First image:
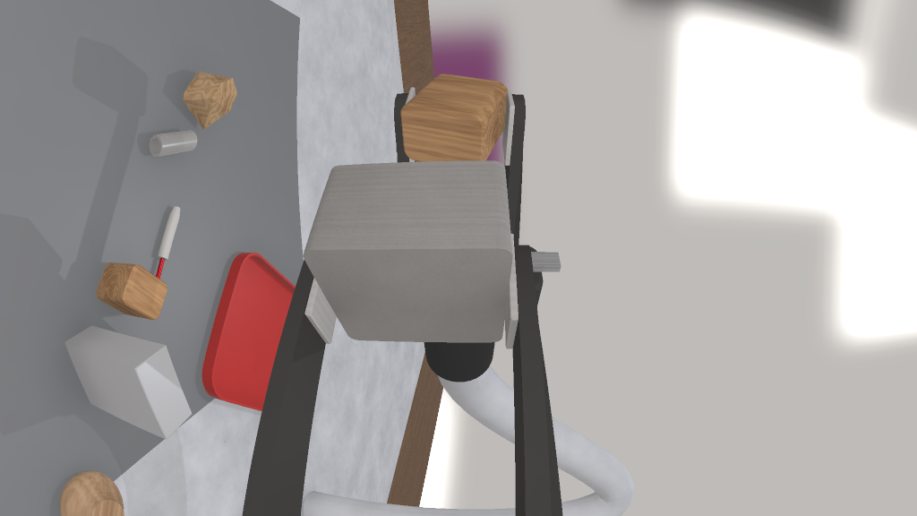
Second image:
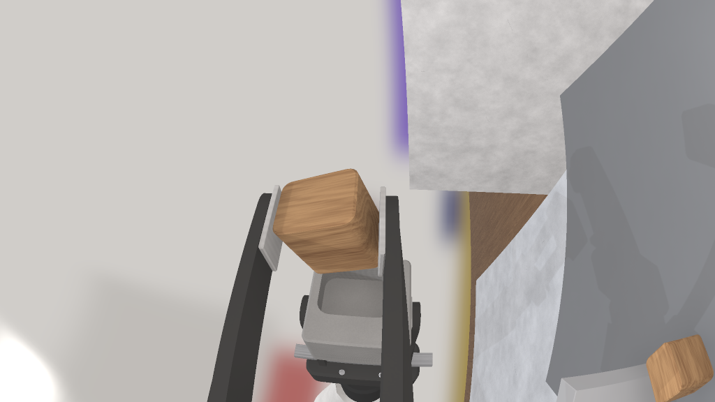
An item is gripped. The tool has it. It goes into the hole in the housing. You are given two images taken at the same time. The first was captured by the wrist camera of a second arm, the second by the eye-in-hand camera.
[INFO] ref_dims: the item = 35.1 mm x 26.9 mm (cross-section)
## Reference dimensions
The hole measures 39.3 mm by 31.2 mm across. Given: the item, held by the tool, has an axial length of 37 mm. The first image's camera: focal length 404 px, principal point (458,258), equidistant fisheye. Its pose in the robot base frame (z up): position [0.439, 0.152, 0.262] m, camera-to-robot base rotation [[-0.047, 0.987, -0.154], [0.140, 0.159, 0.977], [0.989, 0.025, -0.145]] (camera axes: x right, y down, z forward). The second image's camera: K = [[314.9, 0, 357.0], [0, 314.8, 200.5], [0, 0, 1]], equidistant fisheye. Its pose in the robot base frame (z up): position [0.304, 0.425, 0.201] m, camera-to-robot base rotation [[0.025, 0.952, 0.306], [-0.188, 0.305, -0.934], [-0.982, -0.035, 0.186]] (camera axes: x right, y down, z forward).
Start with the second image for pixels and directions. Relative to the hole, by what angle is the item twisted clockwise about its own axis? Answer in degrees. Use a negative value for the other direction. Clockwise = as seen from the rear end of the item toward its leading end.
-1
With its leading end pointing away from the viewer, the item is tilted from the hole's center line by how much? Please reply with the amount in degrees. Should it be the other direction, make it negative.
4
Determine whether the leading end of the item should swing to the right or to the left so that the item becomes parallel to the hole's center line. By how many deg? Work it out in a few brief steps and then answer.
Leading end at (349,246)
30 mm back along its center line: (321,209)
If it were straight, that would be at (345,201)
The difference has a component of 25.2 px to the left
At about 2.51 px/mm, that's 25.2 / 2.51 = 10.0 mm
Its rear end leans asin(10.0 / 30) = 19° that way, so its leading end points to the right
Answer: left, 19 degrees
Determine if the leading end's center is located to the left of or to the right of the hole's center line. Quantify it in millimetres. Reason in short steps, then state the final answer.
Leading end at (349,246), hole at (355,290)
Gap along the axis ≈ 34.0 mm
Pushed straight in, it lands at (351,281)
Its miss has a component of 2.8 px to the left
Scale that way ≈ 1.82 px/mm
Offset = 2.8 / 1.82 = 1.5 mm
Answer: left, 1.5 mm
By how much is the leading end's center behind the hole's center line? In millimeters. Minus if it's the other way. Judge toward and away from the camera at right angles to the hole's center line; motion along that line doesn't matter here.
5.5
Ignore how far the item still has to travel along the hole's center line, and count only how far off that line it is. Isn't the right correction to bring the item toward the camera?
Yes
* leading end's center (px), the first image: (440,139)
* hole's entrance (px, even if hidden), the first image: (429,209)
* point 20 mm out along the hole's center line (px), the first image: (433,171)
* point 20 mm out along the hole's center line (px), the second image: (354,271)
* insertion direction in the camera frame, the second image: [0.02, 0.70, 0.72]
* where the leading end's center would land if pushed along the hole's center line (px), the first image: (435,199)
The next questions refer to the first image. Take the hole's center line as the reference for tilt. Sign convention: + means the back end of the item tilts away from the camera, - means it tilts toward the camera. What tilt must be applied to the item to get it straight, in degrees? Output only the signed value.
-4
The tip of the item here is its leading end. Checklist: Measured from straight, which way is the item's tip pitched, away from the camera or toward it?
The tip is pitched 4° toward the camera.
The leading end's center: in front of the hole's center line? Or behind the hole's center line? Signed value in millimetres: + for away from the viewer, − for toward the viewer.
-5.5
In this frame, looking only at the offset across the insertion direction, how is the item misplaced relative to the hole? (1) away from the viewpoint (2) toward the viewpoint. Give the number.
2
